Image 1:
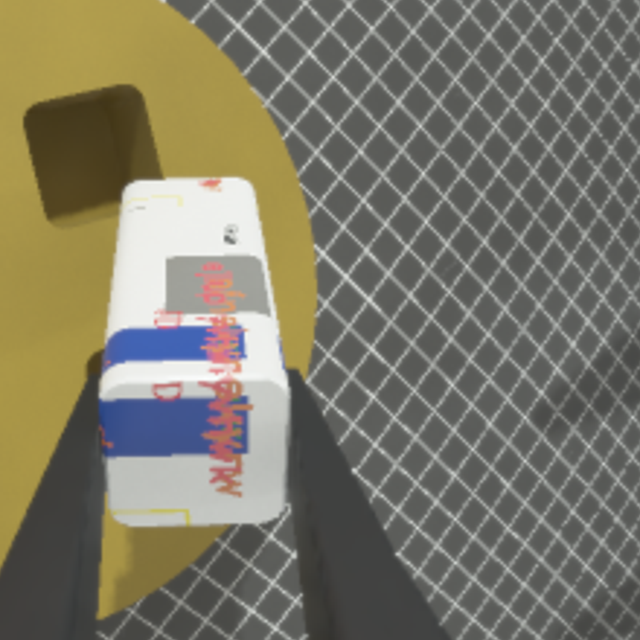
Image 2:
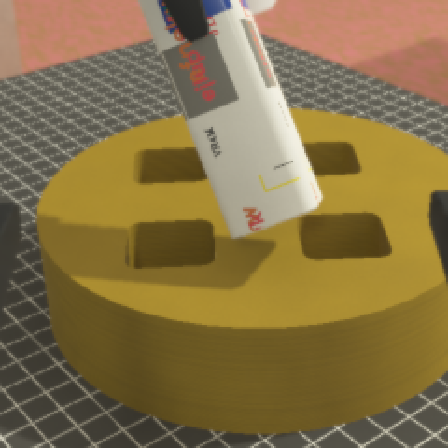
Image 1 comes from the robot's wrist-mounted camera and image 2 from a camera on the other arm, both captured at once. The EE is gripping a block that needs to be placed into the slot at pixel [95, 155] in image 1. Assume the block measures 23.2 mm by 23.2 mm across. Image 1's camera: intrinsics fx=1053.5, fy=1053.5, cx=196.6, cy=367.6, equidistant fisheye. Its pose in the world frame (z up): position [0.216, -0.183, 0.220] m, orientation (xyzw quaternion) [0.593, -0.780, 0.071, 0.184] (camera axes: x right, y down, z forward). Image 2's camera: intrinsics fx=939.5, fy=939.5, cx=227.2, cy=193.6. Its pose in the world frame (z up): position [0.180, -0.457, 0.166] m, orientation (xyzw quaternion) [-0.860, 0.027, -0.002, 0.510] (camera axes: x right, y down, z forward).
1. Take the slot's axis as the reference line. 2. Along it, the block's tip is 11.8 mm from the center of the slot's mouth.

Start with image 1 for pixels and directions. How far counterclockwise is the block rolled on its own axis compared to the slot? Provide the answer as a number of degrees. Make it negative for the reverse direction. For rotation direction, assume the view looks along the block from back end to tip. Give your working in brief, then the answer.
Across its tip, its midline runs from (127, 240) to (252, 236)
Matched to the slot, that would run from (128, 248) to (251, 229)
So it's rolled about 8° clockwise
Answer: -8
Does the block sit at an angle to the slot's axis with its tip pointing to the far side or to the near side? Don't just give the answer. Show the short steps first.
Tip at (189, 238)
50 mm back along its center line: (194, 390)
If it were straight, that would be at (325, 237)
The difference has a component of 127.1 px to the near side
At about 6.75 px/mm, that's 127.1 / 6.75 = 18.8 mm
Its back end leans asin(18.8 / 50) = 22° that way, so its tip points to the far side
Answer: Far side
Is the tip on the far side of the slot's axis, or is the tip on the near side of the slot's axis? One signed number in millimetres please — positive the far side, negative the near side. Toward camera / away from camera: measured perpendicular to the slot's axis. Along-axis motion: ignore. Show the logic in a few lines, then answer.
Image 1: tip at (189, 238), slot at (95, 155)
Image 2: tip at (278, 218), slot at (342, 235)
Let g be the gap along the axis, d the offset away from image 1's camera, and s the offset downward in image 1
s ≈ 17.3 mm
In image 1 it looks 11.9 mm out along the axis: 0.29 g + 0.95 d - 0.15 s = 11.9
In image 2 it looks 3.5 mm out along the axis: 0.86 g - 0.51 d - 0.04 s = 3.5
Solving: g = 11.8 mm, d = 11.7 mm
Answer: 11.7
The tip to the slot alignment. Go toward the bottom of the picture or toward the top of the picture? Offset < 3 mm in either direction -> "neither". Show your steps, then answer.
Tip at (189, 238), slot at (95, 155)
Gap along the axis ≈ 11.8 mm
Pushed straight in, it lands at (166, 238)
Its miss has a component of 92.9 px toward the bottom of the picture
Scale that way ≈ 5.36 px/mm
Offset = 92.9 / 5.36 = 17.3 mm
Answer: Up
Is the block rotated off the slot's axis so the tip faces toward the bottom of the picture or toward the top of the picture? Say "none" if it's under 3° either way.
Up
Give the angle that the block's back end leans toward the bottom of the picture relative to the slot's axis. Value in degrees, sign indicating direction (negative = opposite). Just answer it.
22
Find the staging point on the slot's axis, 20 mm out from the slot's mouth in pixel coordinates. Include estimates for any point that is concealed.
(129, 145)
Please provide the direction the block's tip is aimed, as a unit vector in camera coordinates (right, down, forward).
[-0.02, -0.52, 0.85]
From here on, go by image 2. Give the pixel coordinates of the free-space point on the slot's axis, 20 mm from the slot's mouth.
(345, 169)
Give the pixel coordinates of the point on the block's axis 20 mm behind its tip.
(250, 146)
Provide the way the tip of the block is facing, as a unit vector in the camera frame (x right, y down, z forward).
[0.37, 0.93, 0.05]
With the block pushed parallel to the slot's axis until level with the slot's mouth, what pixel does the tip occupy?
(278, 257)
